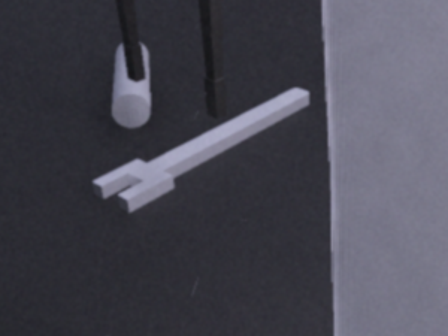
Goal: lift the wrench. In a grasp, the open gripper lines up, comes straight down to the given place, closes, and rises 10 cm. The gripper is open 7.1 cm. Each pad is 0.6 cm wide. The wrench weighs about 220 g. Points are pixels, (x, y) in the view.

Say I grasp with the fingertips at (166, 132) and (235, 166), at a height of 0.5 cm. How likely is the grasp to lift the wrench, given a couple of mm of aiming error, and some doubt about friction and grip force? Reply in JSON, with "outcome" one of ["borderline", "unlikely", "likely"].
{"outcome": "likely"}
